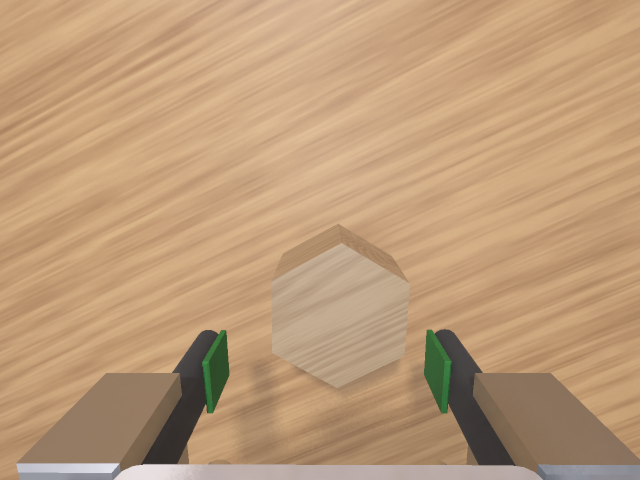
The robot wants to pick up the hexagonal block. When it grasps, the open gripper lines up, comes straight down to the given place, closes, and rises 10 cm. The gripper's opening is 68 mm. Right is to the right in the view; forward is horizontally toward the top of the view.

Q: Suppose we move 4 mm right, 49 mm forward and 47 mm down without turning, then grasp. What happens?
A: The fingers miss it, and close on air.

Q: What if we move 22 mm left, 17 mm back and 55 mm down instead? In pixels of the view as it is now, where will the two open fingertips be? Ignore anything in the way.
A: (214, 324) and (349, 324)

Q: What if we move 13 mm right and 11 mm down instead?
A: (269, 337) and (451, 336)

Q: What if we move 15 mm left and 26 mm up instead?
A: (151, 399) and (394, 399)

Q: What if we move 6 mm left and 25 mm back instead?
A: (216, 413) and (404, 413)
